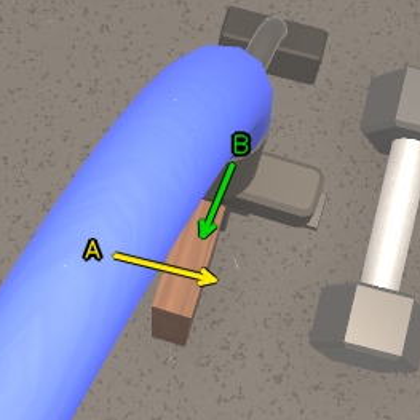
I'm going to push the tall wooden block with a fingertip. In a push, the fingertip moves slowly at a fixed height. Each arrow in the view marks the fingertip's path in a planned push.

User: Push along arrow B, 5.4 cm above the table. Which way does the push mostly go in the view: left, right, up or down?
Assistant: down

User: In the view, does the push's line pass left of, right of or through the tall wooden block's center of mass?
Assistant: Through it

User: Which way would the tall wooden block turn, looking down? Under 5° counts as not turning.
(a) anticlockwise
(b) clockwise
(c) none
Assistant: c
